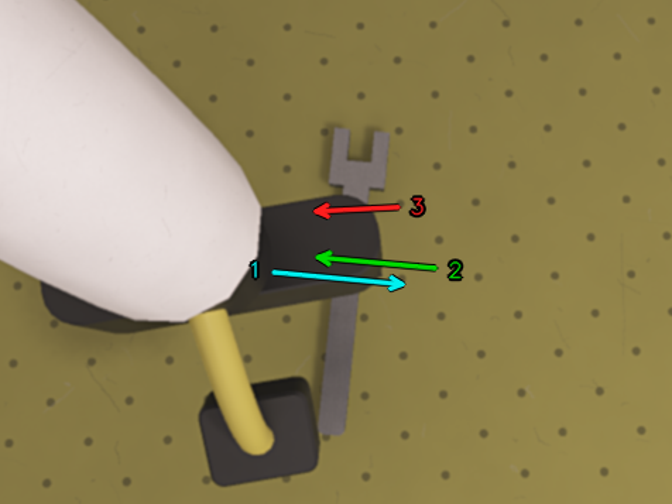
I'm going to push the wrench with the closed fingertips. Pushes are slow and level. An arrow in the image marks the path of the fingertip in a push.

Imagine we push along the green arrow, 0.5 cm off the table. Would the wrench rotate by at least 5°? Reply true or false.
true
